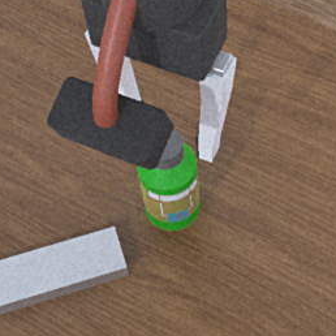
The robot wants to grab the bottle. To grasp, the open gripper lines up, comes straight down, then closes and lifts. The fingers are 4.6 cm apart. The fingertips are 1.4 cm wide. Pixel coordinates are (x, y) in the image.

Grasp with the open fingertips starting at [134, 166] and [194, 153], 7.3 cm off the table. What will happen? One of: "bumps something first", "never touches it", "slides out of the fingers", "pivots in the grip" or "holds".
holds
